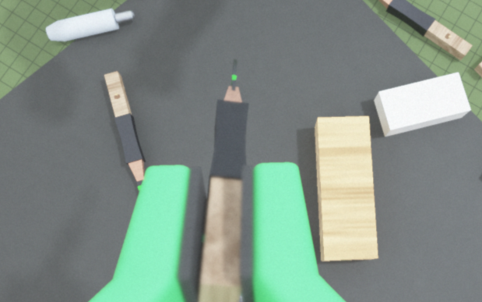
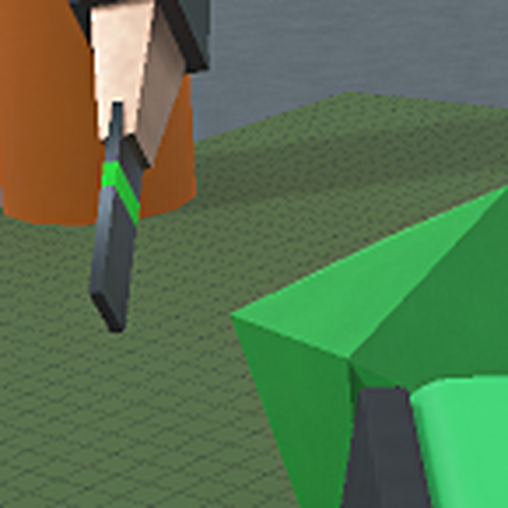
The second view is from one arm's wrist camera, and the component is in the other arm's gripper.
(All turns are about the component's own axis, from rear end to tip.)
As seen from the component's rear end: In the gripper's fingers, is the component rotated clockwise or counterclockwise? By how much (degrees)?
clockwise, 10°

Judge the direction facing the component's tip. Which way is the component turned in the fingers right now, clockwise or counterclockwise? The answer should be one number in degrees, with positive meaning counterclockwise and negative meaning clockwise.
10

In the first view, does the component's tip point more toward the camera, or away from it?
away

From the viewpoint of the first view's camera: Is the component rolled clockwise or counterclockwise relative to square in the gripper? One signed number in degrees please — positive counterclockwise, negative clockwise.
-10
